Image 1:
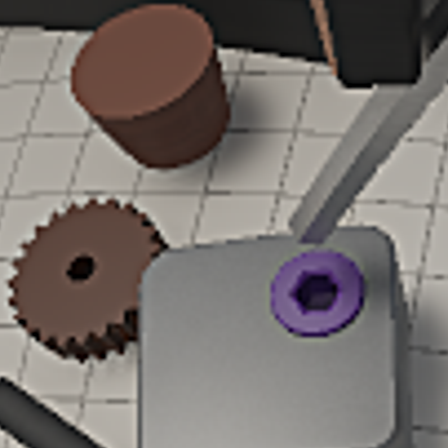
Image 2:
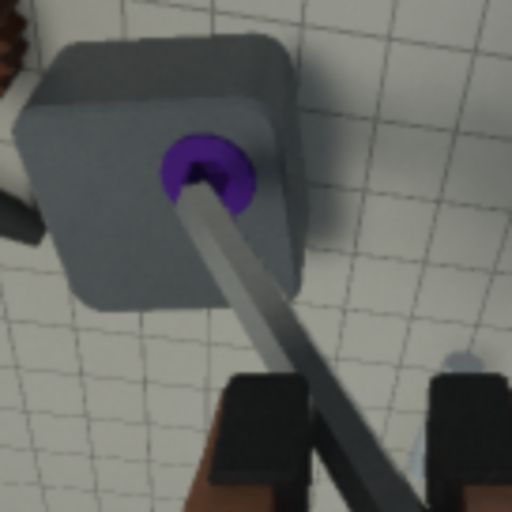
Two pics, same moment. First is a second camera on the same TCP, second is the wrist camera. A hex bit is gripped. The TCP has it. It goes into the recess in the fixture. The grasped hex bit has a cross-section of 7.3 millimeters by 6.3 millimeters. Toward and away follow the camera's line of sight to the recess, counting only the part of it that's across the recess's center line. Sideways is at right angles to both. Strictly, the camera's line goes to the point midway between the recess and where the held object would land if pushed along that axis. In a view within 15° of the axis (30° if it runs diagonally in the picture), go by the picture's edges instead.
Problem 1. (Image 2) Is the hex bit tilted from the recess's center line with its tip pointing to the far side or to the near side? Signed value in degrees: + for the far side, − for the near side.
10
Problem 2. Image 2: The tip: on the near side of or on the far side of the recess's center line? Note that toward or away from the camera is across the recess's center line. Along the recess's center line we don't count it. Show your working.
Image 2: tip at [196, 201], recess at [207, 182]
Image 1: tip at [309, 227], recess at [316, 291]
Let g be the gap along the axis, d the offset away from image 2's camera, and s the offset to the right in image 2
s ≈ -0.8 mm
In image 2 it looks 3.3 mm out along the axis: 0.54 g + 0.84 d = 3.3
In image 1 it looks 9.8 mm out along the axis: 0.43 g - 0.65 d - 0.62 s = 9.8
Solving: g = 14.0 mm, d = -5.1 mm
Answer: Near side
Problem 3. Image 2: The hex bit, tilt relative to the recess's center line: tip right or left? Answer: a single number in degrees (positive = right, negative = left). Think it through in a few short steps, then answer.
Tip at [196, 201]
50 mm back along its center line: [329, 416]
If it were straight, that would be at [126, 450]
The difference has a component of 184.6 px right
At about 9.02 px/mm, that's 184.6 / 9.02 = 20.5 mm
Its rear end leans asin(20.5 / 50) = 24° that way, so its tip points left
Answer: -24
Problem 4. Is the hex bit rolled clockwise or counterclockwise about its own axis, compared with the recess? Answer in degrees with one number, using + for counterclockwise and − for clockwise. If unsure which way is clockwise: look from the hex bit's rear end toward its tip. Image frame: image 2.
-3
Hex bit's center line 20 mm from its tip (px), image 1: [352, 166]
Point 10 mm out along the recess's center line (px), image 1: [305, 266]
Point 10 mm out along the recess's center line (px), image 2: [198, 215]
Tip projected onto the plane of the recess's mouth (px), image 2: [210, 155]
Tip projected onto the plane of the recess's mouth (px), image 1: [323, 264]
